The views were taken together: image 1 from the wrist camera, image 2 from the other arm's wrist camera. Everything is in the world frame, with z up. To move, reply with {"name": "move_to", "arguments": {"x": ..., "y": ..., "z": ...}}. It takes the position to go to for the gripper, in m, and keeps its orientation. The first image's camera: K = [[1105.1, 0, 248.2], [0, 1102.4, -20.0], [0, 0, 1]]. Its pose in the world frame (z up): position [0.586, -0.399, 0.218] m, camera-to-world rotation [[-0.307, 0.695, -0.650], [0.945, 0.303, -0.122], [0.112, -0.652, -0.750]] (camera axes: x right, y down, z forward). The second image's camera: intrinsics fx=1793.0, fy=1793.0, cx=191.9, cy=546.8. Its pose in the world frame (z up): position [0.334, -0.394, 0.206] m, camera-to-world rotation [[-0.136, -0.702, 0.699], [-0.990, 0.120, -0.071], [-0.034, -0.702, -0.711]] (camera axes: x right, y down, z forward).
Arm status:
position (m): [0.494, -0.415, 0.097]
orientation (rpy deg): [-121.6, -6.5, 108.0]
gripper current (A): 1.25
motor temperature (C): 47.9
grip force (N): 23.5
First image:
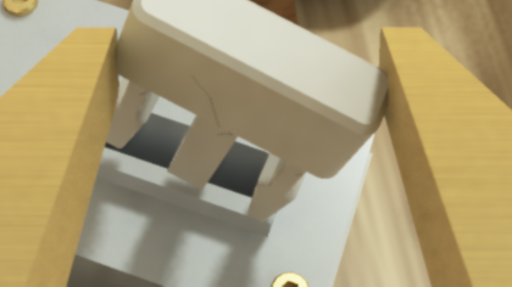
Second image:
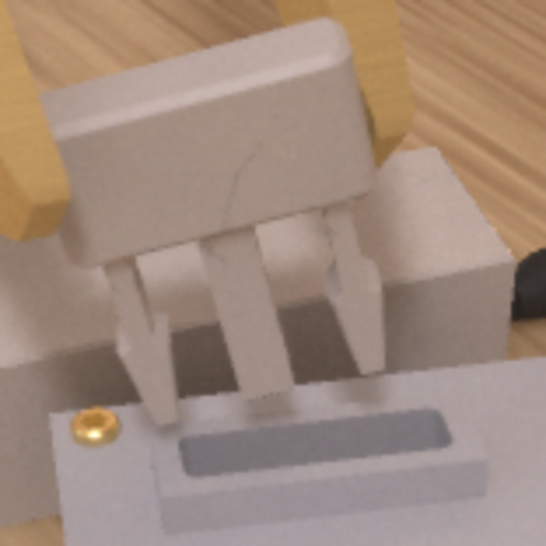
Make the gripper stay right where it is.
{"name": "move_to", "arguments": {"x": 0.494, "y": -0.415, "z": 0.097}}

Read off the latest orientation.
[-121.6, -6.5, 108.0]

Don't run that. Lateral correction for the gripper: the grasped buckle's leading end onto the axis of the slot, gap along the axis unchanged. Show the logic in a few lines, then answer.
Now at [0.494, -0.415, 0.097]
Move by [-0.005, -0.005, 0.001]
x: 0.494 - 0.005 = 0.489
y: -0.415 - 0.005 = -0.420
z: 0.097 + 0.001 = 0.098
Answer: {"name": "move_to", "arguments": {"x": 0.489, "y": -0.420, "z": 0.098}}
